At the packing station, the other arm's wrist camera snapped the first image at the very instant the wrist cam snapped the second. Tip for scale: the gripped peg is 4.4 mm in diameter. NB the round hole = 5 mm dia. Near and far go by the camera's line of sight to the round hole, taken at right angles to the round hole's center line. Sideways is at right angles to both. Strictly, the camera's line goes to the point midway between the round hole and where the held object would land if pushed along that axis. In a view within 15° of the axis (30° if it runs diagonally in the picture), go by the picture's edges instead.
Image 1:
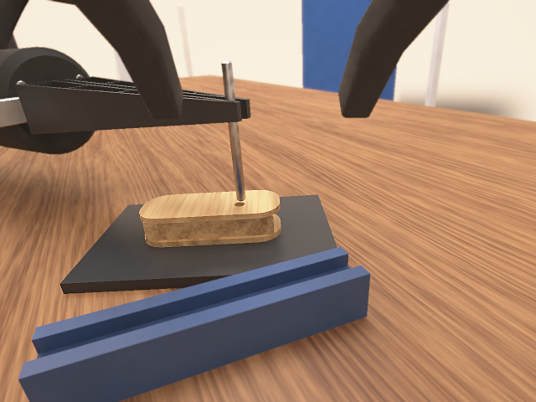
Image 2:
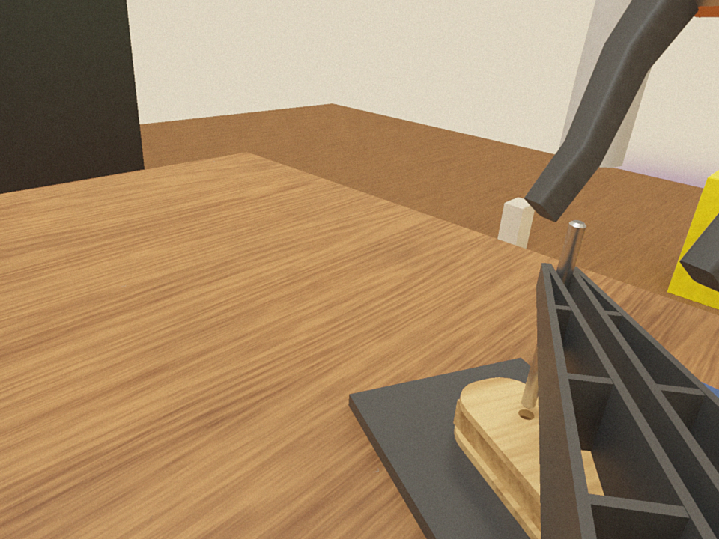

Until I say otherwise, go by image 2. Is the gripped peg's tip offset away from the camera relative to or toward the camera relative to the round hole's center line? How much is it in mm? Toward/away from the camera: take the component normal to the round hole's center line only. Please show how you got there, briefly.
Image 2: tip at [527, 405], round hole at [526, 414]
Image 1: tip at [241, 199], round hole at [239, 204]
Let g be the gap along the axis, d the offset away from image 2's camera, and s the offset to the right in image 2
s ≈ -0.3 mm
In image 2 it looks 2.8 mm out along the axis: 0.8 g + 0.61 d = 2.8
In image 1 it looks 2.0 mm out along the axis: 0.91 g - 0.33 d - 0.25 s = 2.0
Solving: g = 2.6 mm, d = 1.2 mm
=> away, 1.2 mm
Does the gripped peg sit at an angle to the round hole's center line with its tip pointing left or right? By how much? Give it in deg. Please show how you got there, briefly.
Tip at [527, 405]
50 mm back along its center line: [567, 261]
If it were straight, that would be at [564, 260]
The difference has a component of 3.5 px right
At about 3.9 px/mm, that's 3.5 / 3.9 = 0.9 mm
Its back end leans asin(0.9 / 50) = 1° that way, so its tip points left
=> left, 1°
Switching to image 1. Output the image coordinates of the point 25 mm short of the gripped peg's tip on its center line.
[235, 149]
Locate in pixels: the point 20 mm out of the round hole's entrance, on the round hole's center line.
[235, 164]
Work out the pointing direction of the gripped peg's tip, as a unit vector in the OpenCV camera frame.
[0.06, 0.90, 0.43]
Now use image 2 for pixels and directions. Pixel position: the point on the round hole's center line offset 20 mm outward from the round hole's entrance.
[539, 361]
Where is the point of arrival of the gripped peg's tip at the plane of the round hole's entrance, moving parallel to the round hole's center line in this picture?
[525, 411]
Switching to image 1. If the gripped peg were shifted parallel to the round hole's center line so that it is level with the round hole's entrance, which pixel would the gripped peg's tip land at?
[241, 204]
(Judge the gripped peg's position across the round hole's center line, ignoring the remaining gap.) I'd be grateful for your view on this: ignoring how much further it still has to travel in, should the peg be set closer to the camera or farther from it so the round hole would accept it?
farther
